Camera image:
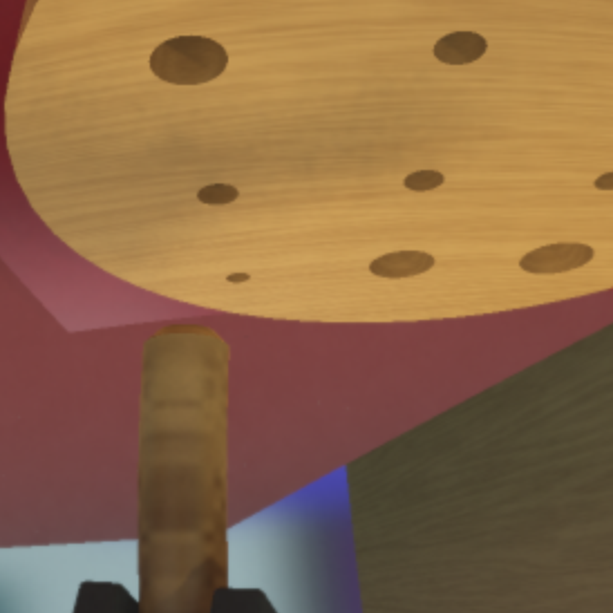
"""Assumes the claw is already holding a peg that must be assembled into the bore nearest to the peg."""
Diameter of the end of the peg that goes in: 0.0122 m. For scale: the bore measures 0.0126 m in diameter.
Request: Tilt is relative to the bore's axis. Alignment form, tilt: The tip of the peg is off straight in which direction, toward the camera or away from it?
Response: The tip is off straight by 1.8° toward the camera.

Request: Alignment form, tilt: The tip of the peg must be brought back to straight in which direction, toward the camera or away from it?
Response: The tip must be brought back 1.8° away from the camera.

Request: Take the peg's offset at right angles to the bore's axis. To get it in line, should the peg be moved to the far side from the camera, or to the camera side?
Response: To the camera side, 5 mm.

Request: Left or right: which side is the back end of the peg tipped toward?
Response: Left

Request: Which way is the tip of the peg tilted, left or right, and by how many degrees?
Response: Right, 4.6 degrees
